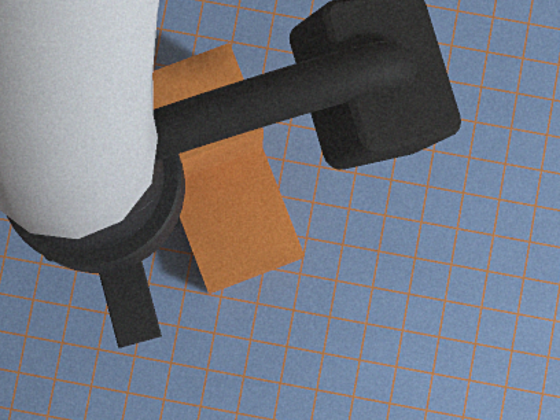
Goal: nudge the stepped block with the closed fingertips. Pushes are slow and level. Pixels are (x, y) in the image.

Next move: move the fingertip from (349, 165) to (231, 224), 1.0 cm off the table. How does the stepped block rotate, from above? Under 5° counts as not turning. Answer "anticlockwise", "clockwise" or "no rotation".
clockwise

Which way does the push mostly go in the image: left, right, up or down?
left
